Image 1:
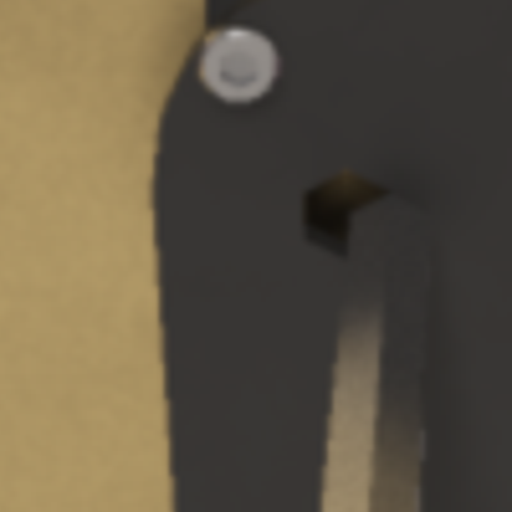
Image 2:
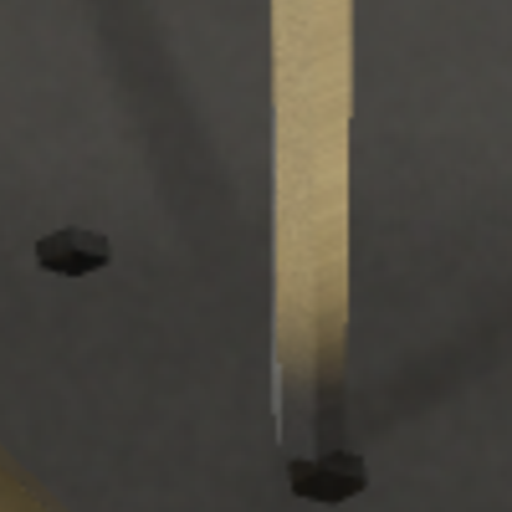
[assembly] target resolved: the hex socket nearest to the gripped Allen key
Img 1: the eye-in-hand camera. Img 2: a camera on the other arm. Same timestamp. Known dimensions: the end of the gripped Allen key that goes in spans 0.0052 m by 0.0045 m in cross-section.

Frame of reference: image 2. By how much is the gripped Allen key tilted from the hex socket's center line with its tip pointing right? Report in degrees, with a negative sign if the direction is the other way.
-2

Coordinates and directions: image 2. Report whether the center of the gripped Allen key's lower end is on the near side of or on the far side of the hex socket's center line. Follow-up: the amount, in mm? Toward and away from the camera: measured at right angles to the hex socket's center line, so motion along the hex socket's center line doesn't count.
2.3 mm to the far side

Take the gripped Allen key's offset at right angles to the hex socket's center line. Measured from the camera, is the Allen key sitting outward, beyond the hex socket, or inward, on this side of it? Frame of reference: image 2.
Outward

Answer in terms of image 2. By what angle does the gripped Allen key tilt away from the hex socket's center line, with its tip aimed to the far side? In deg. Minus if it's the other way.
1

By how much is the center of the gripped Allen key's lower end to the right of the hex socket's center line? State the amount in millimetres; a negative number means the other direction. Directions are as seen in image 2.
-1.1
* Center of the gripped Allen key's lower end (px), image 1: (391, 231)
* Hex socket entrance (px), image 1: (347, 215)
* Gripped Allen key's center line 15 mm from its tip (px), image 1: (381, 368)
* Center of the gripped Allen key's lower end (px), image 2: (310, 439)
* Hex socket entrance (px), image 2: (328, 475)
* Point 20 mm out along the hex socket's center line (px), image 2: (319, 243)
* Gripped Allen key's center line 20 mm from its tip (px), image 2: (310, 207)
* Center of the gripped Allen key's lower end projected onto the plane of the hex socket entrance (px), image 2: (310, 453)
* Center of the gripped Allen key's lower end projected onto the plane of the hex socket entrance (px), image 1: (391, 221)
